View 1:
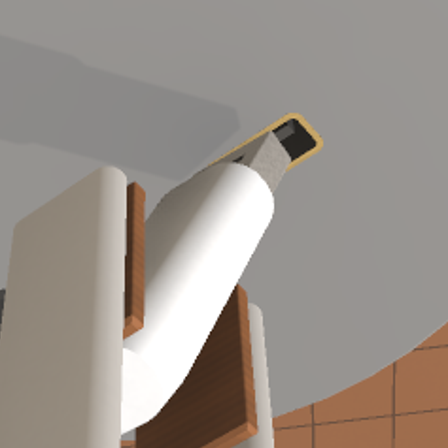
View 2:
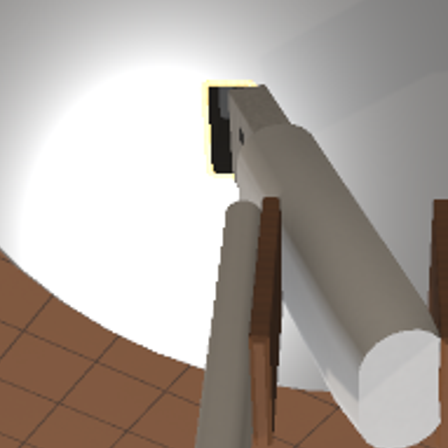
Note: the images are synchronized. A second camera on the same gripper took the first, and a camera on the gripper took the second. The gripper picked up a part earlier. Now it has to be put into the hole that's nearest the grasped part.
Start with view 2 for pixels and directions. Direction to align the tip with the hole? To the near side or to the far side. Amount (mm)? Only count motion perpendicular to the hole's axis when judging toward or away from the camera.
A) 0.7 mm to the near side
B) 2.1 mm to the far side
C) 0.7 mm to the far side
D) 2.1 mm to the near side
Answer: B
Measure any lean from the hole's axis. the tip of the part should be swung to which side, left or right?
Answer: right
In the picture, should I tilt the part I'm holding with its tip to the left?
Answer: No
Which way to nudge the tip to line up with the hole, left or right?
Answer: left
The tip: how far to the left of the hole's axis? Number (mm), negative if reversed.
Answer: -2.0
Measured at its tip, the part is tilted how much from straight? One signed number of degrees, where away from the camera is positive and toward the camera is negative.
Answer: +10°
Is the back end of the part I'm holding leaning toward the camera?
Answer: Yes.
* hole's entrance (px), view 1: [263, 157]
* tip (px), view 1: [242, 167]
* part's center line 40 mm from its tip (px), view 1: [139, 331]
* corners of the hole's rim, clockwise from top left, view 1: [209, 170], [294, 116], [319, 144], [234, 197]
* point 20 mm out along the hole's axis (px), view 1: [275, 260]
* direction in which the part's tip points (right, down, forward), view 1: [0.28, -0.41, 0.87]
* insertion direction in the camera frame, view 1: [-0.02, -0.59, 0.81]
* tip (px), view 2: [249, 132]
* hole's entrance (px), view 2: [231, 130]
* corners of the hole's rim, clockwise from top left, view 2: [207, 84], [252, 85], [255, 173], [212, 173]
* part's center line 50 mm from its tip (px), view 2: [395, 378]
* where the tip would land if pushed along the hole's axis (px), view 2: [250, 117]
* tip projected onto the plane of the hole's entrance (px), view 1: [240, 153]
